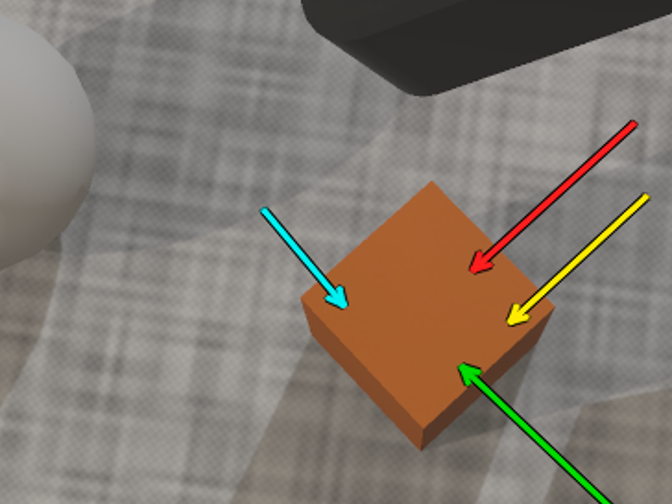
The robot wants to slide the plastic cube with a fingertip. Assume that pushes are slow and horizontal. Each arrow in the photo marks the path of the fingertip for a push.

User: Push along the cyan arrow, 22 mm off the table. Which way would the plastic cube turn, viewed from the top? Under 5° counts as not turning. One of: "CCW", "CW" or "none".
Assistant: CCW
